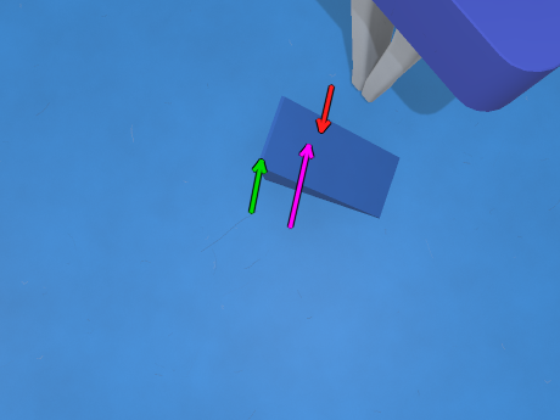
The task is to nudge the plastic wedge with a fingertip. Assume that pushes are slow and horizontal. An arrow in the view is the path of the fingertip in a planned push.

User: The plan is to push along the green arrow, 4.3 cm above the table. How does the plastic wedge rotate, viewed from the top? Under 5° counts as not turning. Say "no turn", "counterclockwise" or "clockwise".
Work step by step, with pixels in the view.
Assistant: The push goes from (251, 211) to (261, 161).
In the view, it goes mostly up.
The center of mass is at (315, 158). Projected to the push's height, it's at (316, 149).
The push's line passes left of the center of mass.
Pushing up, left of the center of mass, turns it clockwise.
Answer: clockwise
